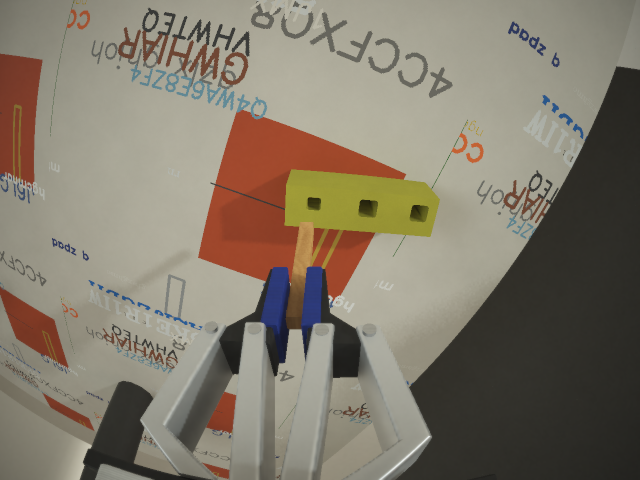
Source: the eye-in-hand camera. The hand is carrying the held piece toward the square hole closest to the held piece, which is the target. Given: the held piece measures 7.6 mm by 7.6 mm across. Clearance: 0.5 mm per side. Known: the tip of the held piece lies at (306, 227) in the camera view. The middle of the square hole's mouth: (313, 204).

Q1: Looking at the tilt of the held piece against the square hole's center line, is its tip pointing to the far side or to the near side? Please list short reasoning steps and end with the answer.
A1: Tip at (306, 227)
50 mm back along its center line: (299, 290)
If it were straight, that would be at (301, 281)
The difference has a component of 9.5 px to the far side
At about 1.85 px/mm, that's 9.5 / 1.85 = 5.1 mm
Its rear end leans asin(5.1 / 50) = 6° that way, so its tip points to the near side
Answer: Near side
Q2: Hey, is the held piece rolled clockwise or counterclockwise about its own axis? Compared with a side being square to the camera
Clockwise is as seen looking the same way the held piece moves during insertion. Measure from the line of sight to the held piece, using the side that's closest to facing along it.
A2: Counterclockwise
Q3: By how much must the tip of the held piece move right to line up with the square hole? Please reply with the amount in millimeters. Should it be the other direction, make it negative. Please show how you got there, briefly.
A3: Tip at (306, 227), square hole at (313, 204)
Gap along the axis ≈ 29.4 mm
Pushed straight in, it lands at (309, 206)
Its miss has a component of 4.6 px left
Scale that way ≈ 1.57 px/mm
Offset = 4.6 / 1.57 = 2.9 mm
Answer: 2.9
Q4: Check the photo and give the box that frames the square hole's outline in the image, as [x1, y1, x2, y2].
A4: [306, 197, 321, 211]
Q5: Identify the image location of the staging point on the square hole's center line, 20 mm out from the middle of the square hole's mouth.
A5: (313, 217)
